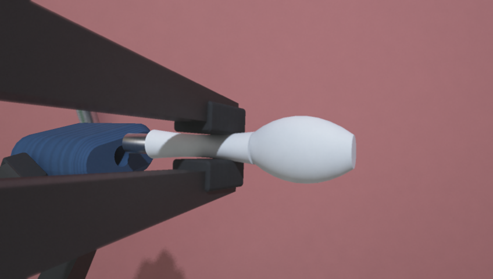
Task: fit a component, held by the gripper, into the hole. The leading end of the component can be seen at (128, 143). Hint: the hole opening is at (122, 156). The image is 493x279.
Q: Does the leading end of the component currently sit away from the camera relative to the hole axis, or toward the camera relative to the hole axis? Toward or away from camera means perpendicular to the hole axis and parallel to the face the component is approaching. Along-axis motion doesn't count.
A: Toward
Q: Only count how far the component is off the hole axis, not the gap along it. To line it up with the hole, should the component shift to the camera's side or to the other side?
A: the other side
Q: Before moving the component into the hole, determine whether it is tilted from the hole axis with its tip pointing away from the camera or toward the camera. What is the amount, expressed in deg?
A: 0 degrees
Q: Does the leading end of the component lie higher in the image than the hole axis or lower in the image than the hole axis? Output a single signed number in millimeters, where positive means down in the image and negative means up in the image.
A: -3.8
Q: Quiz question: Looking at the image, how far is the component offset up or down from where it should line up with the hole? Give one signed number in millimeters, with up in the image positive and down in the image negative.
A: +3.8 mm
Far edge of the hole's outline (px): (129, 156)
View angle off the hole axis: 47 degrees
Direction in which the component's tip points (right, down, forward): [-0.90, -0.03, 0.43]
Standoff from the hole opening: 3.5 mm
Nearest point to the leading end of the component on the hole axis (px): (131, 156)
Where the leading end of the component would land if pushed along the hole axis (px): (119, 142)
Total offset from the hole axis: 4.1 mm
